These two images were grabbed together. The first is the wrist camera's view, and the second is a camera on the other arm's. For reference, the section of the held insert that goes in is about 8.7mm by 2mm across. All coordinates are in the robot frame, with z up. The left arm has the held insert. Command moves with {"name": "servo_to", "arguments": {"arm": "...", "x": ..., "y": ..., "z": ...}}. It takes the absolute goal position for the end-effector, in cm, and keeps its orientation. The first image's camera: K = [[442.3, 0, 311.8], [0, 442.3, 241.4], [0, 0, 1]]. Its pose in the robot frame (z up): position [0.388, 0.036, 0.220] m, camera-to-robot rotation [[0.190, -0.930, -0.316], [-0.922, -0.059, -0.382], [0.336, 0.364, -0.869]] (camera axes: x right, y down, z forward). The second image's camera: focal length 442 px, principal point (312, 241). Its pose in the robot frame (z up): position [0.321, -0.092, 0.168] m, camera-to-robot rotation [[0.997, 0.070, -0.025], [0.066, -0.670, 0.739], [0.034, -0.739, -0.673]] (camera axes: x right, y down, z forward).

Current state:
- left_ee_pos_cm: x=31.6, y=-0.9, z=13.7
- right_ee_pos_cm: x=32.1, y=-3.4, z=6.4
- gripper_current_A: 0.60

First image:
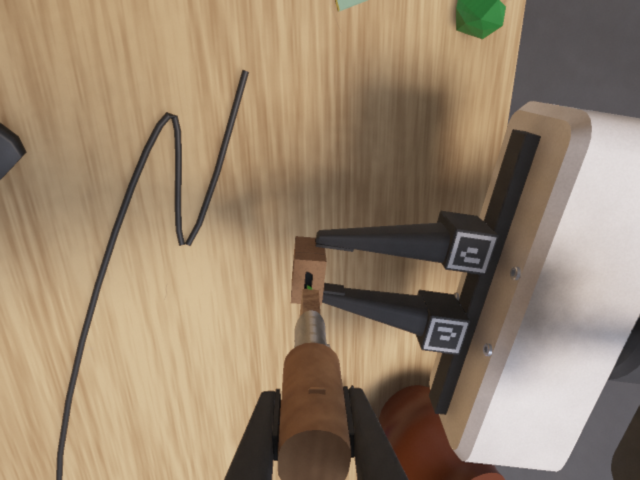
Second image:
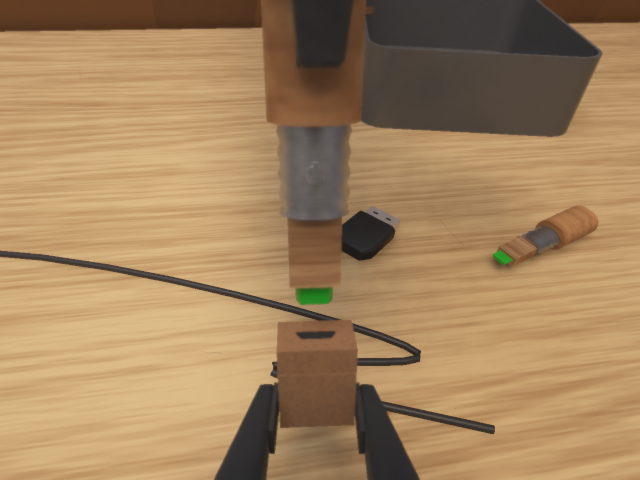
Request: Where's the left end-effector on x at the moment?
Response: 31.6

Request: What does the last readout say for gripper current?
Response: 0.60 A
